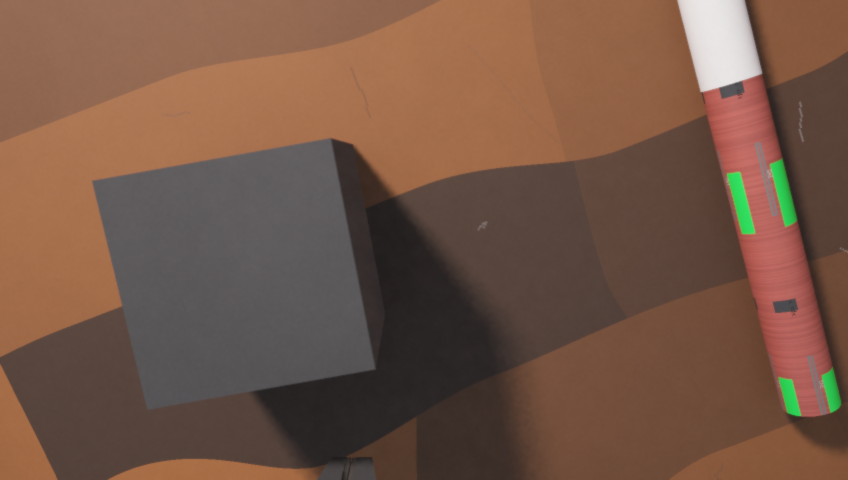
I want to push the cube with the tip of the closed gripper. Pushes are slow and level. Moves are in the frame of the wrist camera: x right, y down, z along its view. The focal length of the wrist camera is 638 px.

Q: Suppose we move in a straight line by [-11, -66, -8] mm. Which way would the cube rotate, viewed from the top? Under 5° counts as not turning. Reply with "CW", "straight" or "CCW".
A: CCW
